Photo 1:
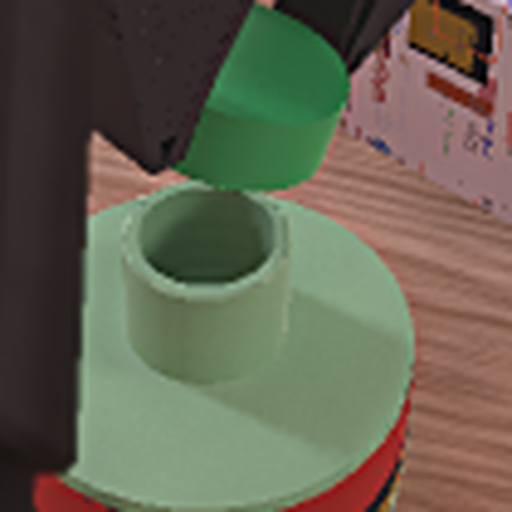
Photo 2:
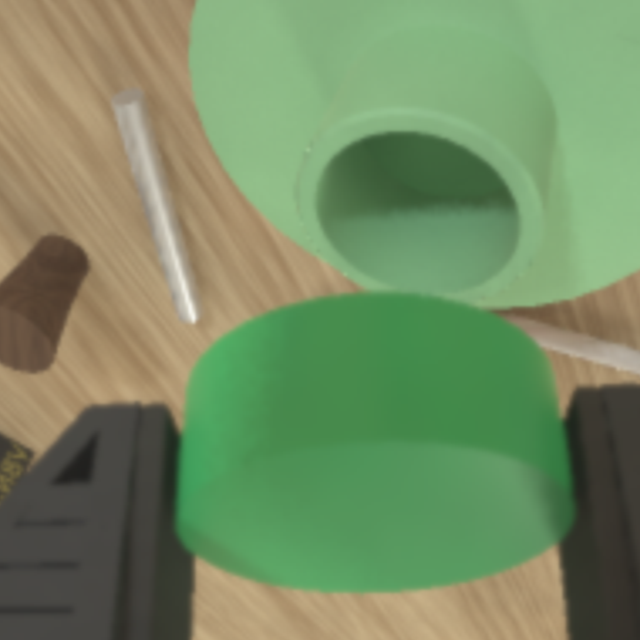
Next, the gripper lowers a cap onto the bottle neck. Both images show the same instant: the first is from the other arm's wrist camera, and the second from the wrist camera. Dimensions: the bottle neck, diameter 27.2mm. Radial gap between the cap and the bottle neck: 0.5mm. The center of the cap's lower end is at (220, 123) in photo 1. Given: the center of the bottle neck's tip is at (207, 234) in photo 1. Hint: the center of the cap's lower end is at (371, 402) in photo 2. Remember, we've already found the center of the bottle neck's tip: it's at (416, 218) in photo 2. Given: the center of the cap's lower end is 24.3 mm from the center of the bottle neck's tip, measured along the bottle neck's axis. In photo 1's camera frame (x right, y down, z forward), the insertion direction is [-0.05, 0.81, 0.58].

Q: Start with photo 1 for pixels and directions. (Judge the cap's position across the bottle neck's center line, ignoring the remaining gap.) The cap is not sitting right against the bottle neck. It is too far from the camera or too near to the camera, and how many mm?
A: Too near to the camera, by 1 mm.

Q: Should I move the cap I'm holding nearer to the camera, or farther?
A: I should move it farther.

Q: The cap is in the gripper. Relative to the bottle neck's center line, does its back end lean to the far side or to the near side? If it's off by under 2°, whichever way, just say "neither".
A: far side

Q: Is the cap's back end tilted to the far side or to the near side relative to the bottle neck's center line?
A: far side

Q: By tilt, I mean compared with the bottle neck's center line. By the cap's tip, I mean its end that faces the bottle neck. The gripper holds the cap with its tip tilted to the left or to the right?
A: The tip is tilted to the left.
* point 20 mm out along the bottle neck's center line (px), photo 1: (207, 141)
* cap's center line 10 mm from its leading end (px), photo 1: (239, 70)
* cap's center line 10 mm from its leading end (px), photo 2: (375, 504)
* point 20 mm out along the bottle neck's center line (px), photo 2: (373, 352)
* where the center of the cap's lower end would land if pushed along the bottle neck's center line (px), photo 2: (422, 232)
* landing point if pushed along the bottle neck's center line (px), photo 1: (219, 237)
